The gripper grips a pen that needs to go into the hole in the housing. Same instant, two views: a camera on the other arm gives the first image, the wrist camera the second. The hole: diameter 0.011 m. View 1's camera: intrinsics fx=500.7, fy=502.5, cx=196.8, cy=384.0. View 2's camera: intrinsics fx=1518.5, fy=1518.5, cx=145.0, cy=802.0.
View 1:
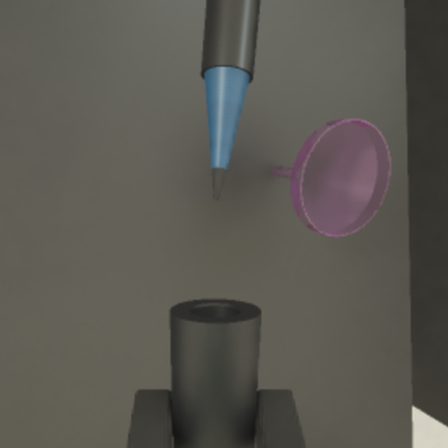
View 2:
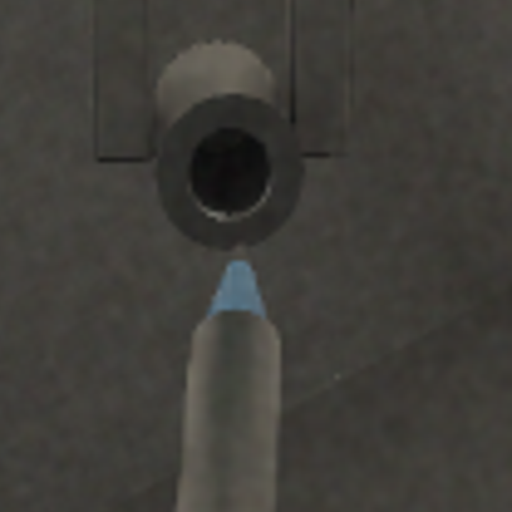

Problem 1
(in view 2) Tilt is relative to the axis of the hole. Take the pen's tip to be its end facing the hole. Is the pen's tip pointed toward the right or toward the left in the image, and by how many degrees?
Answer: Toward the right, 4°
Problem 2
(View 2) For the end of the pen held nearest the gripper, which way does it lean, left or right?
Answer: left
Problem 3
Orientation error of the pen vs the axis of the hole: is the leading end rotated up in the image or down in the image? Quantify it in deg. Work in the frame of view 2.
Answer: up, 13°
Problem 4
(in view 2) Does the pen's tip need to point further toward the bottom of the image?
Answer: Yes
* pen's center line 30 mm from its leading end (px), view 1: [230, 39]
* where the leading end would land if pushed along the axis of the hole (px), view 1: [214, 305]
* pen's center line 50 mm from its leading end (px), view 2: [227, 492]
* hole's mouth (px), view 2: [230, 174]
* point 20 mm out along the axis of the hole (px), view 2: [239, 213]
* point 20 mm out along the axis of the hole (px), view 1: [216, 214]
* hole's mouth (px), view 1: [215, 310]
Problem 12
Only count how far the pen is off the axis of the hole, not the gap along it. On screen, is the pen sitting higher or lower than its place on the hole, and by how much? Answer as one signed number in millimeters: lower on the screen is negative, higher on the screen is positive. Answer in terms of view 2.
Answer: -3.5 mm
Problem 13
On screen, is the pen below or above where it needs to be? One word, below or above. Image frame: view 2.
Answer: below
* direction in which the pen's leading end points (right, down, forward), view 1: [-0.08, 0.98, 0.18]
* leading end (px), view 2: [240, 247]
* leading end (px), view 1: [216, 198]
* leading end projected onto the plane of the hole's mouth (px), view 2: [230, 201]
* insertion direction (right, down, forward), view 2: [-0.01, -0.58, 0.81]
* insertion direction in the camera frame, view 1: [0.00, 0.92, 0.40]
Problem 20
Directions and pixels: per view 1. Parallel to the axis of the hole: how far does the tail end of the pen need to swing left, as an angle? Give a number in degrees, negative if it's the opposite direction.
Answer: 4
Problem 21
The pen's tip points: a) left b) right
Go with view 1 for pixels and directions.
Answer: a
